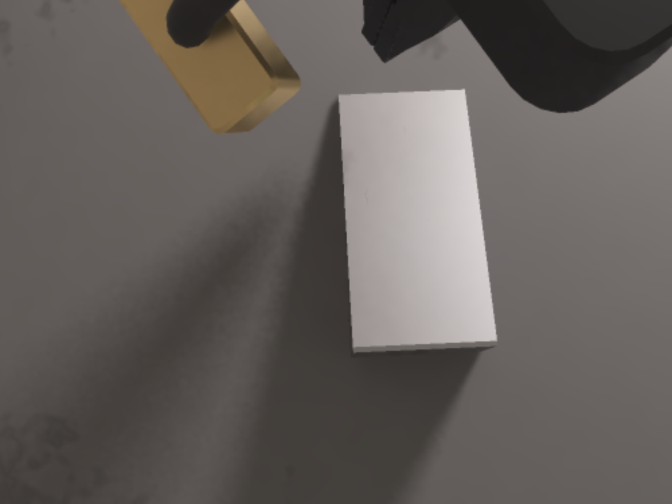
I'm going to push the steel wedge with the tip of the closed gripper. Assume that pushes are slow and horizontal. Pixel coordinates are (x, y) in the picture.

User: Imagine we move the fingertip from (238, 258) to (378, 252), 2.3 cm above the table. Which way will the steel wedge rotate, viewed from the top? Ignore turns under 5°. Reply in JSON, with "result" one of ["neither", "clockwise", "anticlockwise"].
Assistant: {"result": "neither"}

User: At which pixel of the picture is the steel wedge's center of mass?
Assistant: (413, 255)
